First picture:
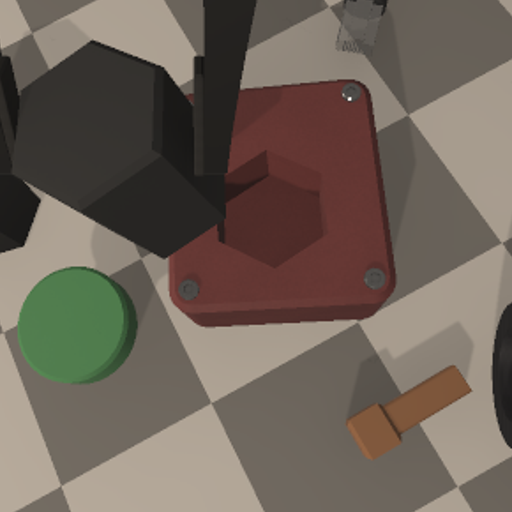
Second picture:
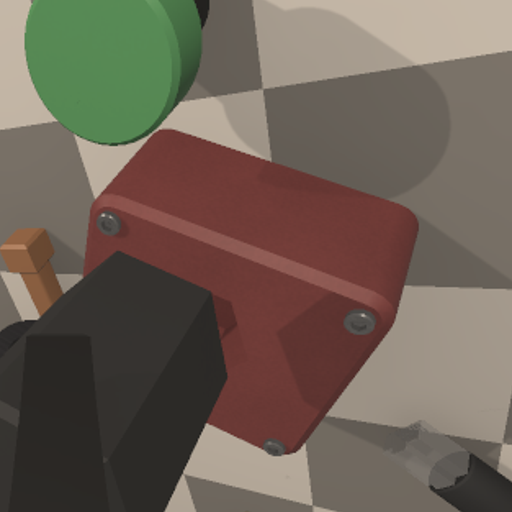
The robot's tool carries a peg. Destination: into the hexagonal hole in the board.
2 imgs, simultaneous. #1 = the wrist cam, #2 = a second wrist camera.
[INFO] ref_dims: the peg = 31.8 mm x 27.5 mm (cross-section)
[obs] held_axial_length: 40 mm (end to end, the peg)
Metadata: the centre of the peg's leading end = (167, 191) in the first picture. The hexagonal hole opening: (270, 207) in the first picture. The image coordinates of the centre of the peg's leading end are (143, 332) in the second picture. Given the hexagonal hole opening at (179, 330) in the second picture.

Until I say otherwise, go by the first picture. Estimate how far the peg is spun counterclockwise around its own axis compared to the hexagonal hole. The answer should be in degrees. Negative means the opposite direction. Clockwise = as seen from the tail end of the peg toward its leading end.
-2

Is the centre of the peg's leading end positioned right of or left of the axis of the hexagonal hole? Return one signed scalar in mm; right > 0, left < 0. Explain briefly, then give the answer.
Leading end at (167, 191), hexagonal hole at (270, 207)
Gap along the axis ≈ 24.0 mm
Pushed straight in, it lands at (185, 221)
Its miss has a component of 84.8 px left
Scale that way ≈ 3.87 px/mm
Offset = 84.8 / 3.87 = 21.9 mm
So: -21.9

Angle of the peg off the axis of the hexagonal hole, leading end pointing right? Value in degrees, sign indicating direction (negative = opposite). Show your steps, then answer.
Leading end at (167, 191)
30 mm back along its center line: (108, 140)
If it were straight, that would be at (135, 136)
The difference has a component of 27.0 px left
At about 5.54 px/mm, that's 27.0 / 5.54 = 4.9 mm
Its tail end leans asin(4.9 / 30) = 9° that way, so its leading end points right
So: +9
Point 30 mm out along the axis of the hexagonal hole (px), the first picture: (264, 164)
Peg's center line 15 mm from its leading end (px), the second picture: (106, 383)
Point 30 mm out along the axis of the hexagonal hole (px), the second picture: (121, 430)
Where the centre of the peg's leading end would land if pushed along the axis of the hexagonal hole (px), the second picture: (193, 252)

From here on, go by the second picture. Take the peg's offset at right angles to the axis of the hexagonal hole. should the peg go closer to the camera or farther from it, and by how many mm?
farther from the camera, 21.5 mm
